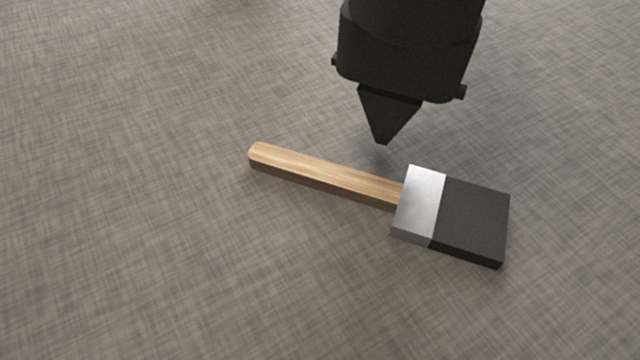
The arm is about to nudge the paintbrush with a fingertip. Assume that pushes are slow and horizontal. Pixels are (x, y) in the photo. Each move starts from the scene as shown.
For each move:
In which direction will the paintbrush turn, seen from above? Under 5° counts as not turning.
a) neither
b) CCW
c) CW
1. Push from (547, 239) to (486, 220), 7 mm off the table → a
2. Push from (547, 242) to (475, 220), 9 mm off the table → a
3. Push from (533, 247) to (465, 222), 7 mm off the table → a
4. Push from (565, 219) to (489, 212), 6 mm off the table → a
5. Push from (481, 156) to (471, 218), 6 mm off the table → c
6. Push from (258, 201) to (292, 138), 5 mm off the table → c
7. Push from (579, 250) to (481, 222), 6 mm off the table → a
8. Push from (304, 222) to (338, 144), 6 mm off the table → c
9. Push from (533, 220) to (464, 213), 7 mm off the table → a
